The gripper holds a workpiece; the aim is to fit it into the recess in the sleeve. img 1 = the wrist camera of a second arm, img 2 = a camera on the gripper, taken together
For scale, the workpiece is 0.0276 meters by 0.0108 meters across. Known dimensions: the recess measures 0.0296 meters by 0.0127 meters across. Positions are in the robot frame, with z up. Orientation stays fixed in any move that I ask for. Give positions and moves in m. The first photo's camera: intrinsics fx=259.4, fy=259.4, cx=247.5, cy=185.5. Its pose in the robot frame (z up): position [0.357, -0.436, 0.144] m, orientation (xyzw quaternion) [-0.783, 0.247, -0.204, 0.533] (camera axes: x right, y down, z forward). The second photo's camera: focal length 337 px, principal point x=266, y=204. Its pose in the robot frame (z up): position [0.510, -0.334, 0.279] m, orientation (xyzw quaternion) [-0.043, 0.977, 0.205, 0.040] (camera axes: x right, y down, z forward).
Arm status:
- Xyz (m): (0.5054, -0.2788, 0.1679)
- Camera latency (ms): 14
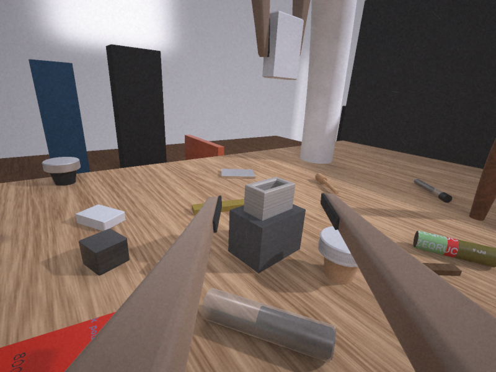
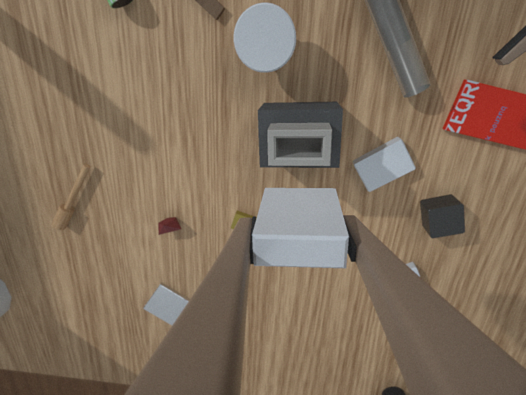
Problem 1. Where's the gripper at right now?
(0.5054, -0.2788, 0.1679)

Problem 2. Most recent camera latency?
14 ms
